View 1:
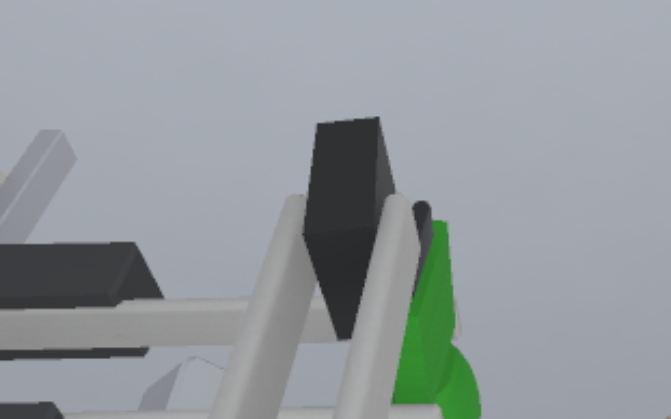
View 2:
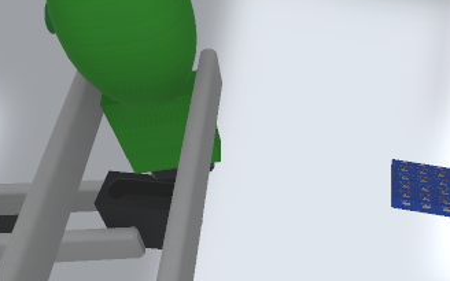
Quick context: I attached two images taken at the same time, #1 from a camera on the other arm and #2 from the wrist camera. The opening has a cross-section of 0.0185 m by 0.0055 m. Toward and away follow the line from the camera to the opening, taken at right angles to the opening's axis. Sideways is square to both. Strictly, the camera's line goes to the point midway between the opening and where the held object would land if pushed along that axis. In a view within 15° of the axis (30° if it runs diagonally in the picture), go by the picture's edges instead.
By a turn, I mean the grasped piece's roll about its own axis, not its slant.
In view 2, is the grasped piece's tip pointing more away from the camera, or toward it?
Away

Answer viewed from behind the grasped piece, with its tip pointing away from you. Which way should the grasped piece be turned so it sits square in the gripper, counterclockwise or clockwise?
Clockwise

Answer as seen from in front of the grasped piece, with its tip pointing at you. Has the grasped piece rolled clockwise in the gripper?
Yes

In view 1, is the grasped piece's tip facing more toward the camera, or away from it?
Toward
